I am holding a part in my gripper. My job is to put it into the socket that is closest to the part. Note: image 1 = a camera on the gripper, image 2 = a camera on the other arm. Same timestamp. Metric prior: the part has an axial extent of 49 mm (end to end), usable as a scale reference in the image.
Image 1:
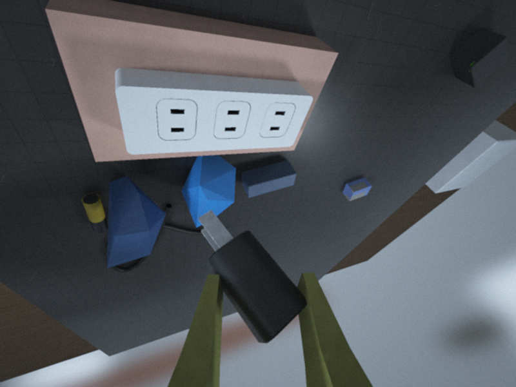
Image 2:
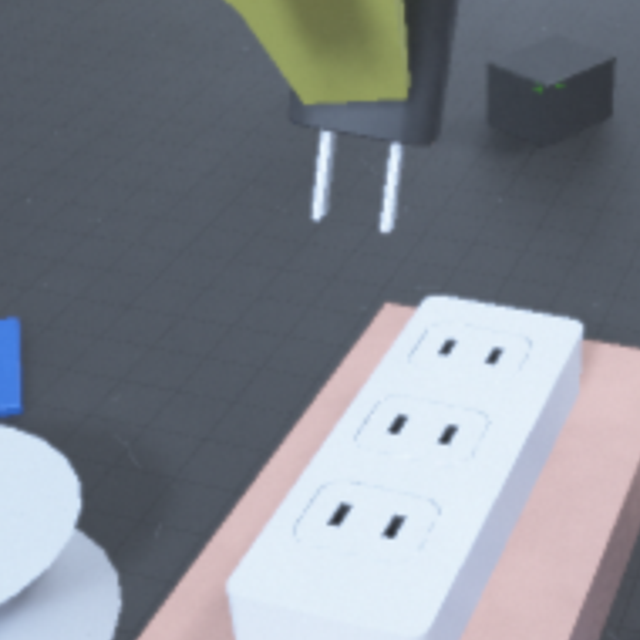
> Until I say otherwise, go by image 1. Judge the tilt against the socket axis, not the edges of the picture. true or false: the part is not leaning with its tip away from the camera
true
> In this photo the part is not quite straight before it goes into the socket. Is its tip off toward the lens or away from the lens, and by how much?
Toward the lens, 8°
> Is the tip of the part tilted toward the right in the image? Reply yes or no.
no
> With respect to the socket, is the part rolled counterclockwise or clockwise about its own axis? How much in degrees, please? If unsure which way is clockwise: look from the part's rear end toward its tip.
counterclockwise, 12°
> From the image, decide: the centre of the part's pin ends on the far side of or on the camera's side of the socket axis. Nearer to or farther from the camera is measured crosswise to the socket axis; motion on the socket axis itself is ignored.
far side
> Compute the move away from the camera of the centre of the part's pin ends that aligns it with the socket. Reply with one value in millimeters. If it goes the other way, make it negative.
-1.6
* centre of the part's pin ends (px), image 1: (205, 221)
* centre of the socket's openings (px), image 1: (177, 121)
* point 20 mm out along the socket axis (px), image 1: (183, 141)
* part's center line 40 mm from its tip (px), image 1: (266, 300)
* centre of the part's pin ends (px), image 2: (353, 224)
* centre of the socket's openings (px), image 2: (366, 520)
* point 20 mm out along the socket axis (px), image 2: (361, 448)
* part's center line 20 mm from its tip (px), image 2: (366, 114)
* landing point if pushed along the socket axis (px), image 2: (374, 521)
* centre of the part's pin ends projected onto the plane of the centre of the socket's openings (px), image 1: (178, 123)
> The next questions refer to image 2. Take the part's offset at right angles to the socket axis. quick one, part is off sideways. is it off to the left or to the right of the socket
to the right
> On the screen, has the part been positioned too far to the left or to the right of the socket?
It has been positioned too far to the right.
